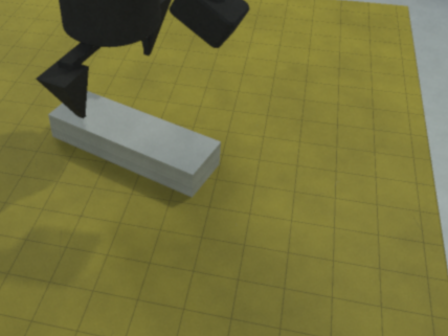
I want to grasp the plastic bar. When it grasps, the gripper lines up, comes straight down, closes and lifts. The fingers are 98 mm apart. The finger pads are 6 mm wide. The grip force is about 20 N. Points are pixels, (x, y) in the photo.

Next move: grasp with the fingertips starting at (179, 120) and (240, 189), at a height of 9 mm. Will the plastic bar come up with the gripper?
No.
